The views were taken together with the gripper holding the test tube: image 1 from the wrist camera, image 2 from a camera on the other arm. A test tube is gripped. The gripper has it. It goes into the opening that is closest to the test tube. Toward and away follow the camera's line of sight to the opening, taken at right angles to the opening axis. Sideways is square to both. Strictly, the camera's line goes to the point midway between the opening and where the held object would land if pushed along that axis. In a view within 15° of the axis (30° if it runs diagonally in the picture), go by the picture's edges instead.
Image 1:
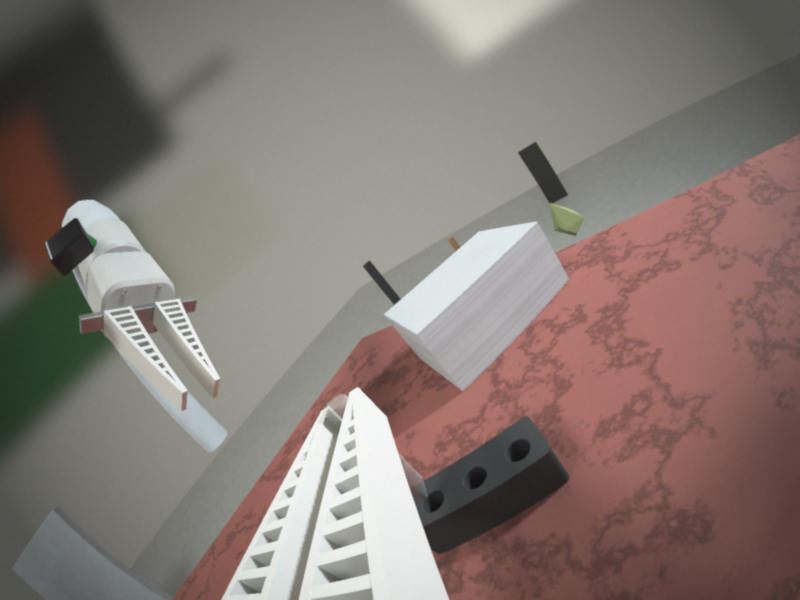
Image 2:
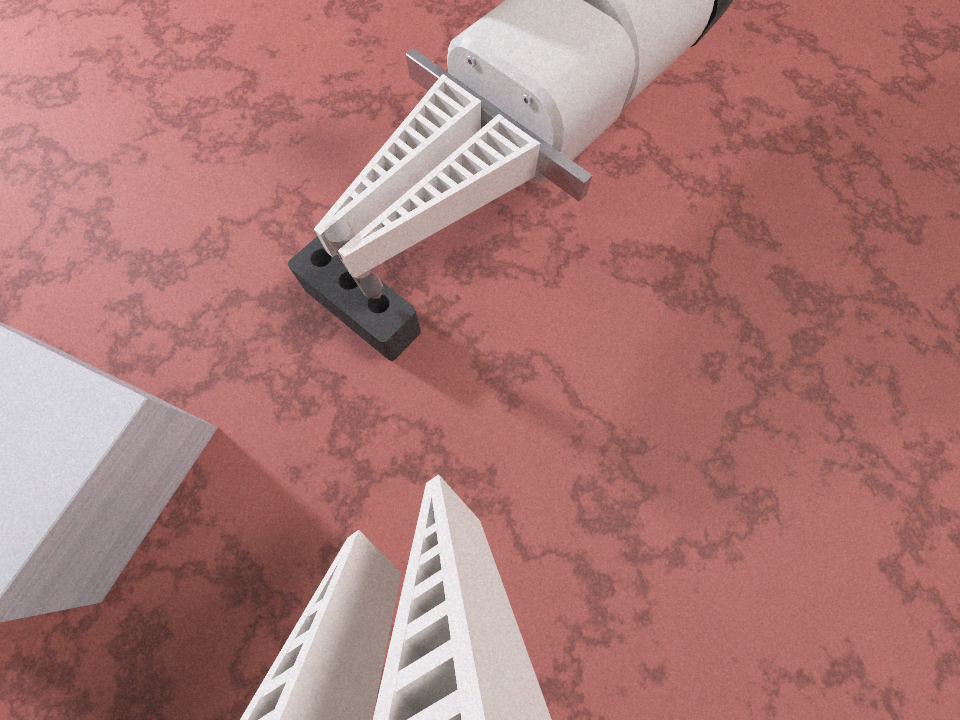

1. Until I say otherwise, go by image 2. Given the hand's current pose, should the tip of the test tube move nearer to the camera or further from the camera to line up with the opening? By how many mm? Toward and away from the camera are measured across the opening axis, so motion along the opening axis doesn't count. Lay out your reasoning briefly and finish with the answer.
Image 2: tip at x=377, y=296, opening at x=378, y=303
Image 1: tip at x=424, y=497, opening at x=432, y=501
Let g be the gap along the axis, d the offset away from image 2's camera, and s the offset to the right in image 2
s ≈ 1.0 mm
In image 2 it looks 3.6 mm out along the axis: 0.49 g + 0.87 d = 3.6
In image 1 it looks 4.2 mm out along the axis: 0.71 g - 0.59 d - 0.38 s = 4.2
Solving: g = 6.7 mm, d = 0.3 mm
So: Nearer, 0.3 mm

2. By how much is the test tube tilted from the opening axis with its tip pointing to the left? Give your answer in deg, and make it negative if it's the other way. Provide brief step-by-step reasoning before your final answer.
Tip at x=377, y=296
50 mm back along its center line: x=347, y=246
If it were straight, that would be at x=357, y=243
The difference has a component of 10.1 px to the left
At about 2.28 px/mm, that's 10.1 / 2.28 = 4.4 mm
Its rear end leans asin(4.4 / 50) = 5° that way, so its tip points to the right
So: -5
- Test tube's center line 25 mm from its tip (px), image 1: x=392, y=465
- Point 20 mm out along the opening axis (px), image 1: x=407, y=481
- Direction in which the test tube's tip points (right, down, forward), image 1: [0.58, 0.80, 0.18]
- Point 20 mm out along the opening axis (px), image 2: x=371, y=285
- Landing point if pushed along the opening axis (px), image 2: x=380, y=302
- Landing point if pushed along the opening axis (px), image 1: x=432, y=503
